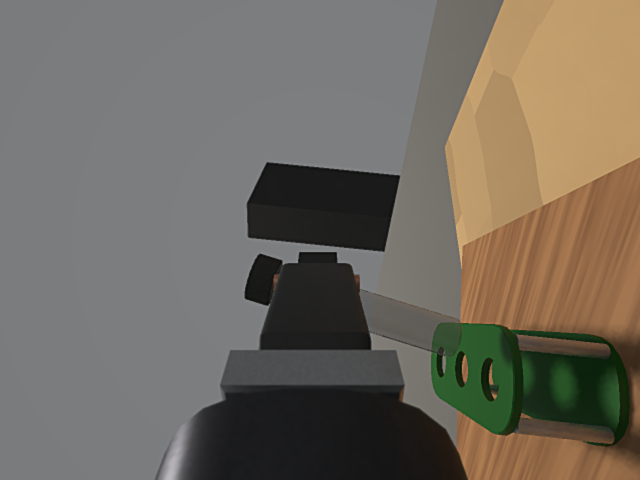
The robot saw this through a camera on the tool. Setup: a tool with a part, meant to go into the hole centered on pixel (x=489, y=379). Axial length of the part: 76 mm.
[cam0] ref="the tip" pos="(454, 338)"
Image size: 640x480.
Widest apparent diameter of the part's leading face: 35 px
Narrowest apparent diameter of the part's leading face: 13 px
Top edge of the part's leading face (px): (458, 321)
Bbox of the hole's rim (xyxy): [480, 357, 499, 401]
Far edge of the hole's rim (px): (480, 377)
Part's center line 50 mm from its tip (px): (320, 296)
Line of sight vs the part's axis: 71 deg
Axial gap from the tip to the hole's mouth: 15.1 mm
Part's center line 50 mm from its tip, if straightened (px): (315, 323)
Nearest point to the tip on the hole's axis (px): (447, 374)
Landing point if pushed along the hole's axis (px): (497, 342)
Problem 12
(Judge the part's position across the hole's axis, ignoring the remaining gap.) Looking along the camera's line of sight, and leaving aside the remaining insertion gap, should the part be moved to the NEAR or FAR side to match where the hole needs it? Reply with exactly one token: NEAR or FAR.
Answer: FAR
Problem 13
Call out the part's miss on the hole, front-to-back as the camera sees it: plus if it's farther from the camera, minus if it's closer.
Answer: -6.7 mm
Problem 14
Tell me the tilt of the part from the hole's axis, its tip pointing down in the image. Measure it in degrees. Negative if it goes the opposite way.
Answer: 11
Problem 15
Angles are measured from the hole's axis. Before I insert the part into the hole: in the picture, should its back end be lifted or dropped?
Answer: Dropped
